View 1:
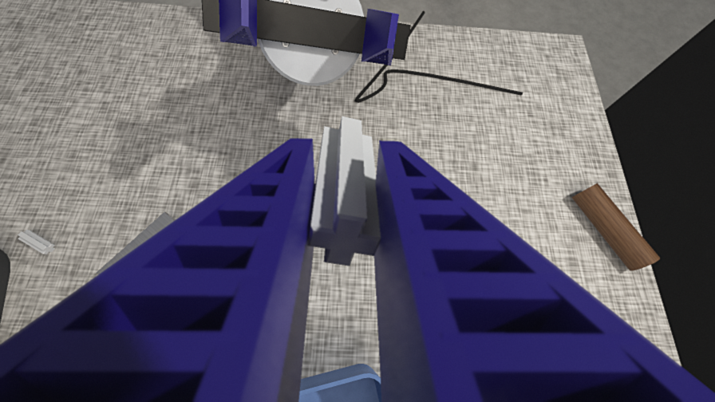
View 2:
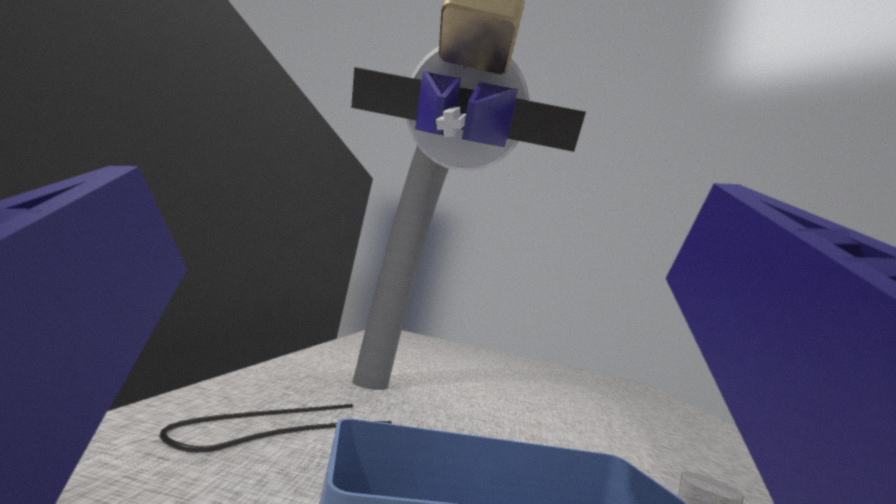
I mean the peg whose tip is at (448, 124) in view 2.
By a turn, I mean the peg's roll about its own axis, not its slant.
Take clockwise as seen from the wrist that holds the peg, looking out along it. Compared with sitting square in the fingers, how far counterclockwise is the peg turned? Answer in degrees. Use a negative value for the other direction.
-12

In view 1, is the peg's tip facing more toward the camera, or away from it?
away

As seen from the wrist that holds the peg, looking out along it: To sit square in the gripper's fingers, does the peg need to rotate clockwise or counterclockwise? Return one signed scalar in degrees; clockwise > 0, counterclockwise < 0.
-12

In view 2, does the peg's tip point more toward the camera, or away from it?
toward

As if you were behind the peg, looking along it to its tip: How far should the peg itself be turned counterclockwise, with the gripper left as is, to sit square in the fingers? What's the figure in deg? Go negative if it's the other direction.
12

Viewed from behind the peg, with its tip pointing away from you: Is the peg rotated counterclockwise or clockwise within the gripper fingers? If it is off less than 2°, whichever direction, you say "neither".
clockwise
